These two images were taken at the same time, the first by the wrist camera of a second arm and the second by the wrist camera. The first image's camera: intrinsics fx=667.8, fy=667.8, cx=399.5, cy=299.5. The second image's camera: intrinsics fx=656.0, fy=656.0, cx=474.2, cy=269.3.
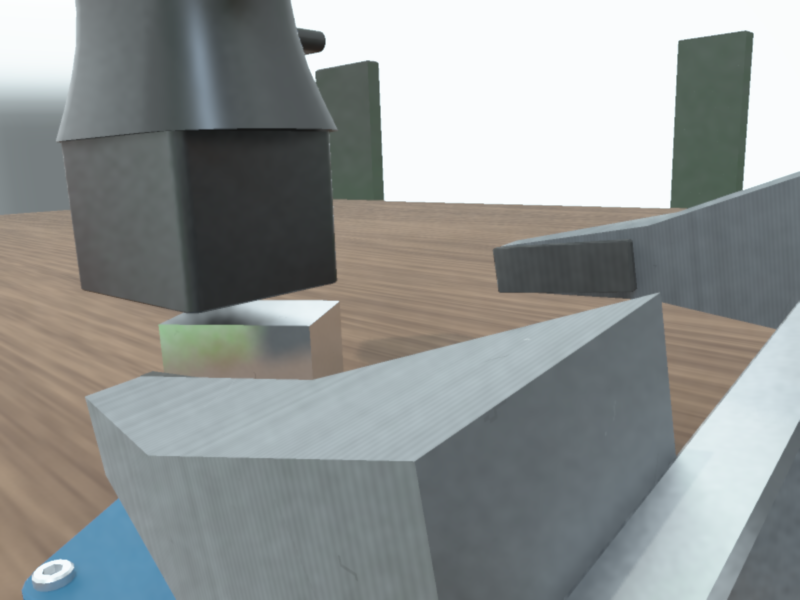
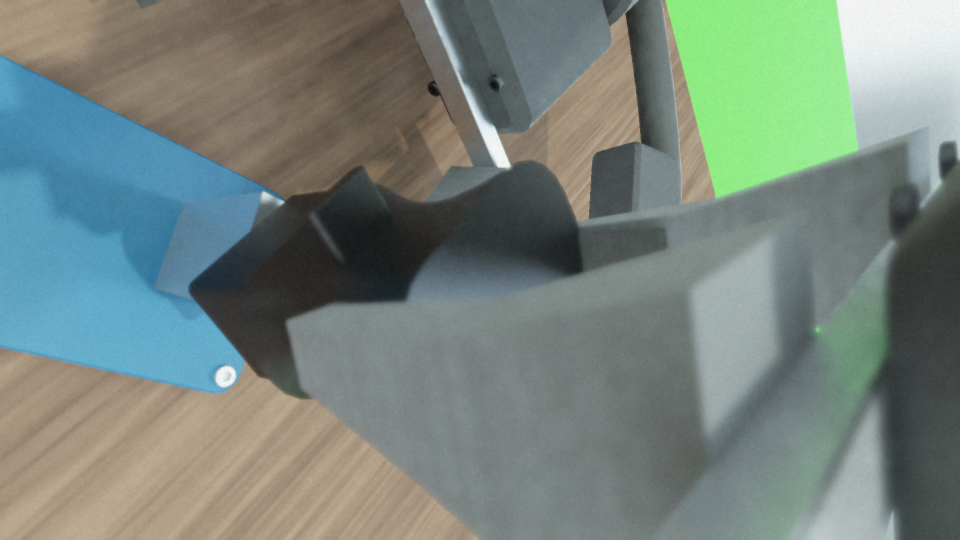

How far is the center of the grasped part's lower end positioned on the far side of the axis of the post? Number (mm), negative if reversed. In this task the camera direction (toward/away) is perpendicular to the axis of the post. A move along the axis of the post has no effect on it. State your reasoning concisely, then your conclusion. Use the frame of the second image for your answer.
The second image: leading end at [279, 284], post at [279, 253]
The first image: leading end at [208, 285], post at [254, 311]
Let g be the gap along the axis, d the offset away from the second image's camera, and s the offset downward in the second image
s ≈ 7.2 mm
In the second image it looks -0.3 mm out along the axis: 0.54 g + 0.84 d - 0.03 s = -0.3
In the first image it looks 4.9 mm out along the axis: 0.98 g - 0.21 d + 0.01 s = 4.9
Solving: g = 4.3 mm, d = -2.9 mm
Final answer: -2.9
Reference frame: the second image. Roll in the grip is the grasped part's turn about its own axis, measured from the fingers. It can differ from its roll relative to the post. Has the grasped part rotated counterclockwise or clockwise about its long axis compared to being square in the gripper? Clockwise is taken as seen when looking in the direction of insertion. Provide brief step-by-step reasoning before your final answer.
Across its leading end, its midline runs from [243, 236] to [312, 328]
Square in the fingers, that would run from [265, 224] to [292, 342]
So it's rolled about 25° counterclockwise
Final answer: counterclockwise
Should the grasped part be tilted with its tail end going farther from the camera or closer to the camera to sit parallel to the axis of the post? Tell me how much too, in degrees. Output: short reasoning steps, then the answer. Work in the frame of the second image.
Leading end at [279, 284]
50 mm back along its center line: [435, 288]
If it were straight, that would be at [435, 288]
The difference has a component of 0.0 px farther from the camera
At about 3.9 px/mm, that's 0.0 / 3.9 = 0.0 mm
Its tail end leans asin(0.0 / 50) = 0° that way
Final answer: 0°
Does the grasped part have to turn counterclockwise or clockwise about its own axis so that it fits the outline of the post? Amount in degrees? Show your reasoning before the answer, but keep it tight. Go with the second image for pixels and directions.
Across its leading end, its midline runs from [243, 236] to [312, 328]
Matched to the post, that would run from [225, 263] to [326, 302]
So it's rolled about 31° clockwise
Final answer: counterclockwise, 31°
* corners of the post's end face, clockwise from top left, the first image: [158, 324], [209, 300], [339, 300], [309, 325]
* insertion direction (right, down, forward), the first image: [0.04, 0.98, 0.21]
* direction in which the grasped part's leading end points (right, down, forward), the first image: [0.04, 0.98, 0.21]
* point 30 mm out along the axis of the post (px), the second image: [360, 251]
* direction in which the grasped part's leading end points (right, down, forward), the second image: [-0.76, 0.00, 0.66]
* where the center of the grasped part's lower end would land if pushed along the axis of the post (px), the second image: [268, 284]
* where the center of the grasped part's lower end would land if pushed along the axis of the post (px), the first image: [211, 311]
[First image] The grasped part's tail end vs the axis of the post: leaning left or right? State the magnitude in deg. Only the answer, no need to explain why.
0°
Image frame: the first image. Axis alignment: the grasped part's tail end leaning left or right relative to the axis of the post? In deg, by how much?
0°
